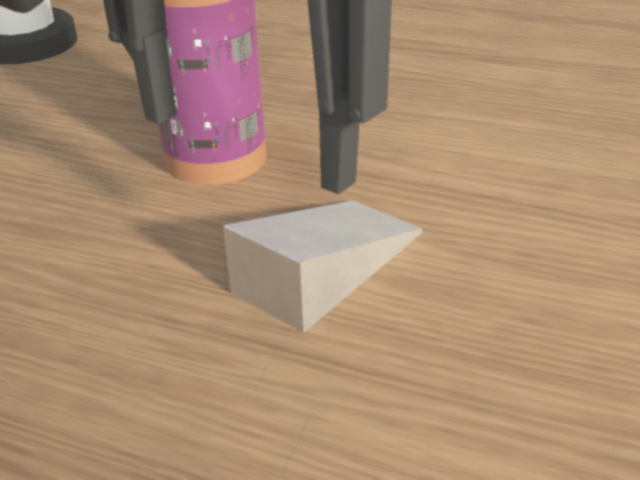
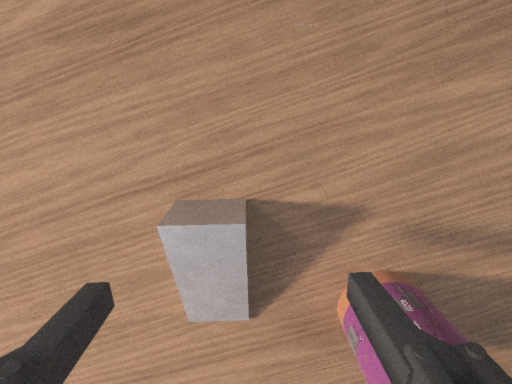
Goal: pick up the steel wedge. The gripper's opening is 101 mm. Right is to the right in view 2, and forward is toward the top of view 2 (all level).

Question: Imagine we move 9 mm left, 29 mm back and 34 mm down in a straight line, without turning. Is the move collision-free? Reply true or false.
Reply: true
